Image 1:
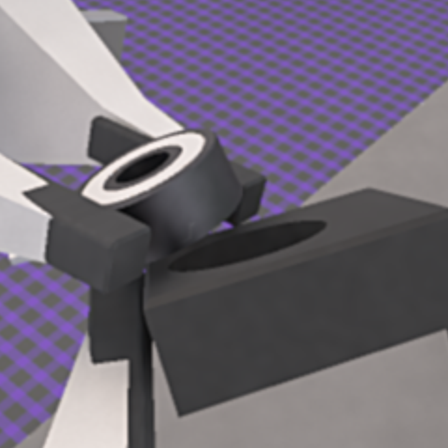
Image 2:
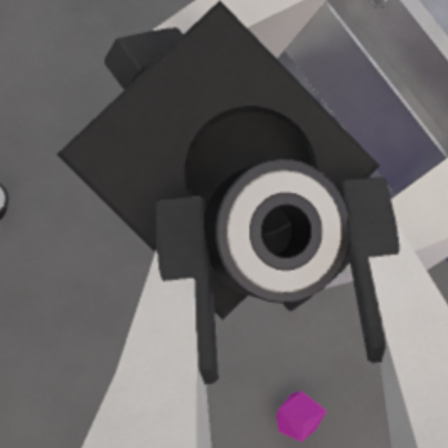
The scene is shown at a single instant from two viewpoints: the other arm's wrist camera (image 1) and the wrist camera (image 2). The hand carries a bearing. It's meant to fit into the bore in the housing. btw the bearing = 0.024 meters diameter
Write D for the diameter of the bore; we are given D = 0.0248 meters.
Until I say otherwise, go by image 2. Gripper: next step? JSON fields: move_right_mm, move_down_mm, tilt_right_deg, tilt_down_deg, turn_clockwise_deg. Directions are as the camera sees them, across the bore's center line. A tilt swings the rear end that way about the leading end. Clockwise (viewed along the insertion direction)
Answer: {"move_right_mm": -3.0, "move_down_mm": -10.8, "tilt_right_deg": -19, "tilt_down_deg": 2, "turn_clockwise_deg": 0}
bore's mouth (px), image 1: (248, 244)
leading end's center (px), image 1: (172, 219)
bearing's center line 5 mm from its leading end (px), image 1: (156, 192)
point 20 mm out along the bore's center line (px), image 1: (210, 114)
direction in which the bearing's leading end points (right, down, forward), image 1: [0.36, 0.80, 0.48]
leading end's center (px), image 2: (267, 230)
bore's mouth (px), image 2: (251, 171)
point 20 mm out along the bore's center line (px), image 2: (250, 167)
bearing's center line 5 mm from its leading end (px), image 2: (277, 231)
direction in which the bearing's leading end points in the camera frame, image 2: [-0.39, 0.03, 0.92]
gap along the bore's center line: 6.1 mm
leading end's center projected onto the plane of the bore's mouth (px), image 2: (267, 229)
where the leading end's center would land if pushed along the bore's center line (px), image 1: (183, 257)
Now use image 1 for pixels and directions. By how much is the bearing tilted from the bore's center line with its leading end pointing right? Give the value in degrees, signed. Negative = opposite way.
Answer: 11
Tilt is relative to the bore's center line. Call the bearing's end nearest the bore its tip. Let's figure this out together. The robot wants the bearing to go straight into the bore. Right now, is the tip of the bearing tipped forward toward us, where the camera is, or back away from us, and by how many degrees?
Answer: Back away from us, 15 degrees.
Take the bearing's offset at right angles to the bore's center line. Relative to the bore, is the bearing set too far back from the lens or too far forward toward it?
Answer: Too far back from the lens, 5.0 mm.
